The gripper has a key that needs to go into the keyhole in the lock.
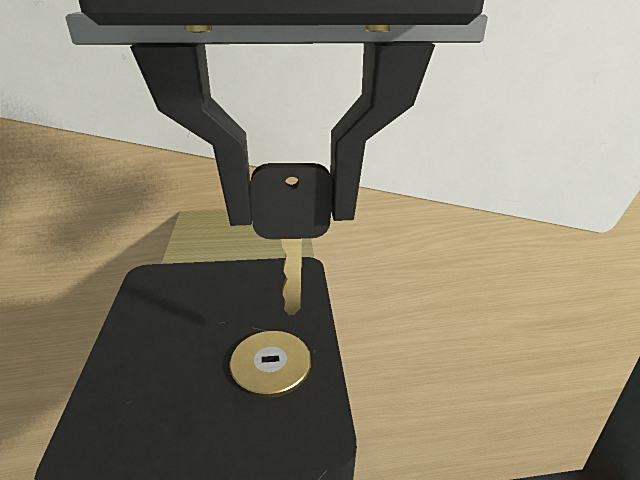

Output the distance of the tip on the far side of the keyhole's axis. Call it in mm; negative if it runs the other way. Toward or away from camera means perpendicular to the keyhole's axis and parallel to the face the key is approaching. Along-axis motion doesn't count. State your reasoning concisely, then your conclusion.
Tip at x=291, y=312, keyhole at x=270, y=359
Gap along the axis ≈ 21.9 mm
Pushed straight in, it lands at x=292, y=356
Its miss has a component of 1.1 px away from the camera
Scale that way ≈ 2.07 px/mm
Offset = 1.1 / 2.07 = 0.5 mm
Final answer: 0.5
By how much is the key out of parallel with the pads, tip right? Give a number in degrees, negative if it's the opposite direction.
-2
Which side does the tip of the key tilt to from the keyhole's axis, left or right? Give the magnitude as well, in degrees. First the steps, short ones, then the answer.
Tip at x=291, y=312
50 mm back along its center line: x=291, y=180
If it were straight, that would be at x=287, y=180
The difference has a component of 4.1 px right
At about 3.53 px/mm, that's 4.1 / 3.53 = 1.2 mm
Its rear end leans asin(1.2 / 50) = 1° that way, so its tip points left
Final answer: left, 1°
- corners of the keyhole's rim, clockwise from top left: x=261, y=356, x=279, y=355, x=279, y=361, x=261, y=362
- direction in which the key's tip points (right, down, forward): [-0.04, 0.84, 0.54]
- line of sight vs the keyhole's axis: 42°
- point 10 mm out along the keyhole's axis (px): x=269, y=339
